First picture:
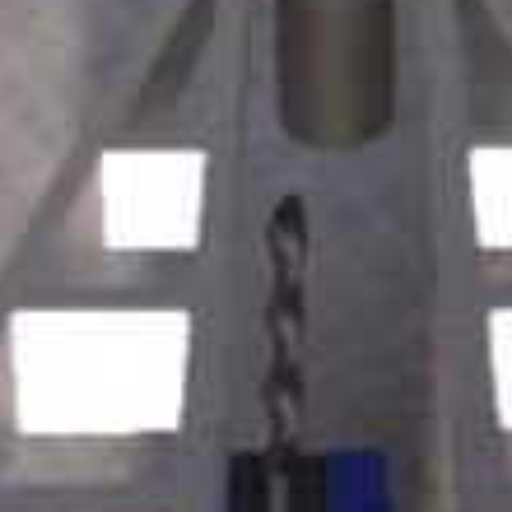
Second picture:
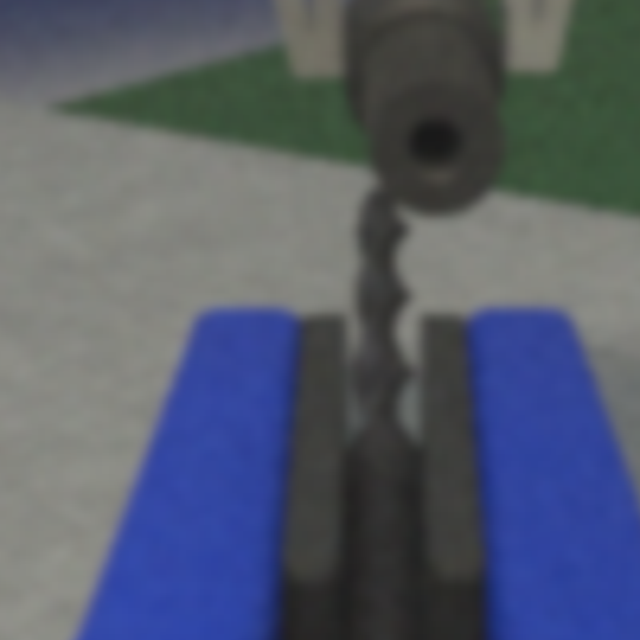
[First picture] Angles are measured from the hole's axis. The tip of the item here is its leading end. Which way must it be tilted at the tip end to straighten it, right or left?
left

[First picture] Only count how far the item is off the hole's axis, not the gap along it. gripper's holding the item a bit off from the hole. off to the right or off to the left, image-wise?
to the left

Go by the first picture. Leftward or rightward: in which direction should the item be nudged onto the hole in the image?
Rightward

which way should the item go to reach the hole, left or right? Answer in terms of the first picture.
right
